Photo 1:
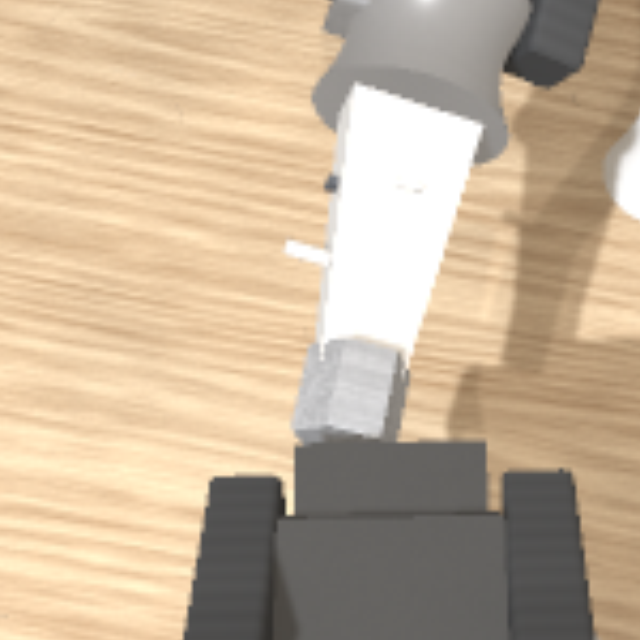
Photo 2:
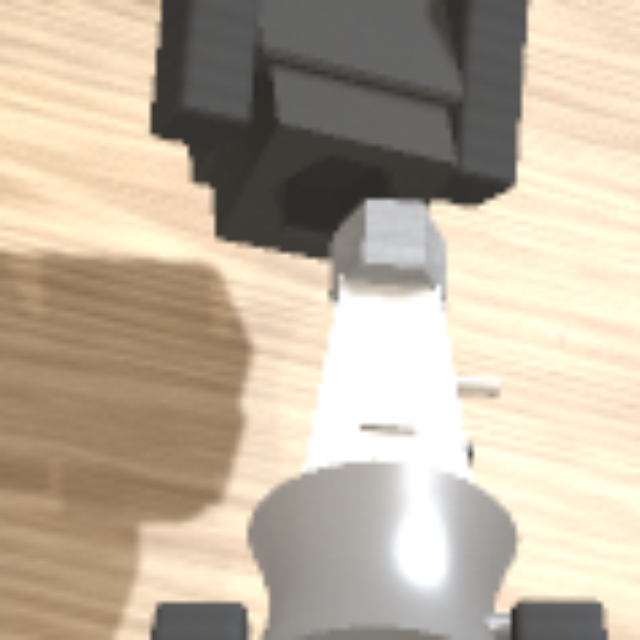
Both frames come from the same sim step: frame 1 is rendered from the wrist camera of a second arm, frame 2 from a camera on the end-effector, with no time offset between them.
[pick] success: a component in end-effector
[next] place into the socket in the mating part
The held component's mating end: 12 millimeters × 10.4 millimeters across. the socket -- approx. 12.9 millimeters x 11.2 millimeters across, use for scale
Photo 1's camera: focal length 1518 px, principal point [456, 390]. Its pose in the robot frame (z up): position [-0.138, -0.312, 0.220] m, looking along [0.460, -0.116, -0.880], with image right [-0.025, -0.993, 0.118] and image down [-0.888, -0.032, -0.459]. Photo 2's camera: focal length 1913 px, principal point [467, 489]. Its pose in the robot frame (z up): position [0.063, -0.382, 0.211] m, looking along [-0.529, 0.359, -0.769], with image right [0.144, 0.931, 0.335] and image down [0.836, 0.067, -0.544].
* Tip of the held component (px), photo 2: [390, 237]
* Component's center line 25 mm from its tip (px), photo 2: [386, 407]
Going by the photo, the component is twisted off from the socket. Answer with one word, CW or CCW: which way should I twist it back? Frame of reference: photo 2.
CW
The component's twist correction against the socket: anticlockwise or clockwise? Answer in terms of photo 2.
The twist correction is clockwise.
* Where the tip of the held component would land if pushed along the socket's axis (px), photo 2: [385, 210]
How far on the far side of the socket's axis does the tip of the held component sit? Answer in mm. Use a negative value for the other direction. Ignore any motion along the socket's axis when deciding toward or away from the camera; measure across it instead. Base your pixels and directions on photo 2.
2.5
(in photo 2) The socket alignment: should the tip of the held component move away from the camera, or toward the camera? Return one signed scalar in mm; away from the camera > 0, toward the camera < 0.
-2.5
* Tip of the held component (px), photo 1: [342, 444]
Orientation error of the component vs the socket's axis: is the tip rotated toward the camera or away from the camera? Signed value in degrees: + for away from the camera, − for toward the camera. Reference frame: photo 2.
9
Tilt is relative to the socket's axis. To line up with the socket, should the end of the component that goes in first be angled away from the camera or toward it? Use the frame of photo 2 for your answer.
toward
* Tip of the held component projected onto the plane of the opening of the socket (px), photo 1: [342, 476]
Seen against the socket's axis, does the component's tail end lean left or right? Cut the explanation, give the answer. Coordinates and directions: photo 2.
Left
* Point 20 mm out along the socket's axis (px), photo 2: [358, 352]
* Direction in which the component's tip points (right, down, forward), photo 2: [-0.01, -0.74, 0.67]
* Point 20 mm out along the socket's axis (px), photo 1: [393, 315]
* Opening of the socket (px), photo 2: [335, 202]
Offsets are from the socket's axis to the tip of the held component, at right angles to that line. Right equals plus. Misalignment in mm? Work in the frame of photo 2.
5.0 mm
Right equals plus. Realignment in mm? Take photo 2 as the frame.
-5.0 mm
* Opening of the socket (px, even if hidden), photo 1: [393, 476]
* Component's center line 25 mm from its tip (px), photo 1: [384, 243]
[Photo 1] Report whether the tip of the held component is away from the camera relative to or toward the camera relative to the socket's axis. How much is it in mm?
0.0 mm
